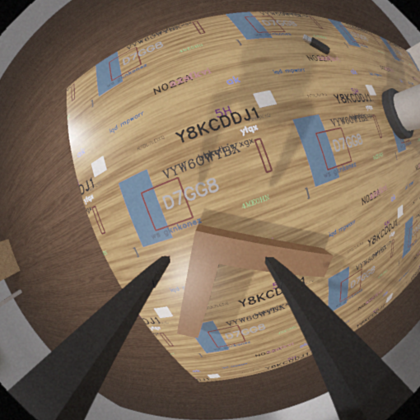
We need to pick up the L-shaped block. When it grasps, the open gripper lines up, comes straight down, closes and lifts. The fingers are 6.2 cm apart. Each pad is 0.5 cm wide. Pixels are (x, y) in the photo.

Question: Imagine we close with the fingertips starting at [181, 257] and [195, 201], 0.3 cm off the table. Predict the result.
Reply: The fingers miss it, and close on air.
